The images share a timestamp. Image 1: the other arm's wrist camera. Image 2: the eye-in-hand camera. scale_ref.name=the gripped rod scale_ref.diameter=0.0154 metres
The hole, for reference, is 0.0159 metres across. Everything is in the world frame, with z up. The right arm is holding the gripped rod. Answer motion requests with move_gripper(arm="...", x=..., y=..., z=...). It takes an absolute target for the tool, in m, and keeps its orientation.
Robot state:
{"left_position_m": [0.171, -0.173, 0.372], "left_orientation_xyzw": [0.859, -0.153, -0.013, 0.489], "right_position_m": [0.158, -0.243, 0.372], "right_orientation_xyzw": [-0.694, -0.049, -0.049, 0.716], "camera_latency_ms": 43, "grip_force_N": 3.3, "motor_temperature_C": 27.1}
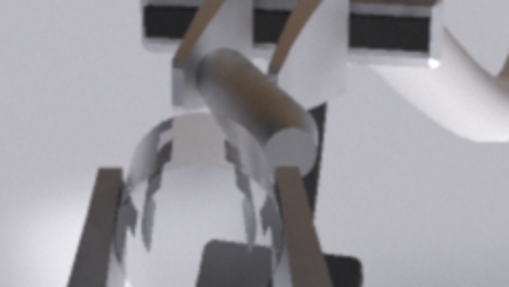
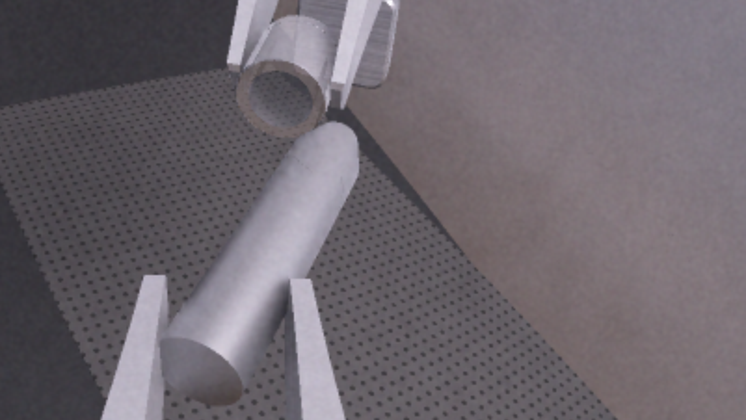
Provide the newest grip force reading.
3.3 N
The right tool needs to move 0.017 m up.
move_gripper(arm="right", x=0.158, y=-0.243, z=0.389)
